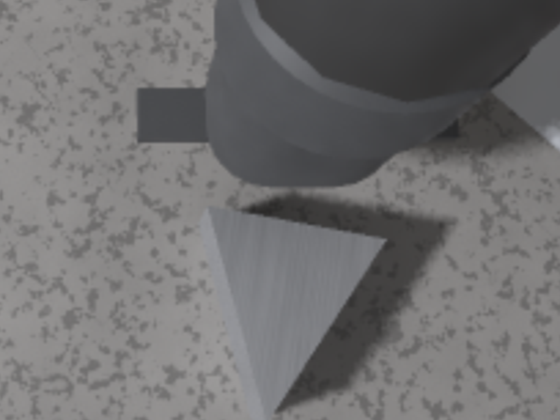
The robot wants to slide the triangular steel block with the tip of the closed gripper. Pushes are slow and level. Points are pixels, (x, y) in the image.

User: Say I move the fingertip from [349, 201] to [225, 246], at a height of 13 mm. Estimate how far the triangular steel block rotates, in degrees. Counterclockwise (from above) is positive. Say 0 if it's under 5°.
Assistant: 19

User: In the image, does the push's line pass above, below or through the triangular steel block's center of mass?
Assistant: Above it
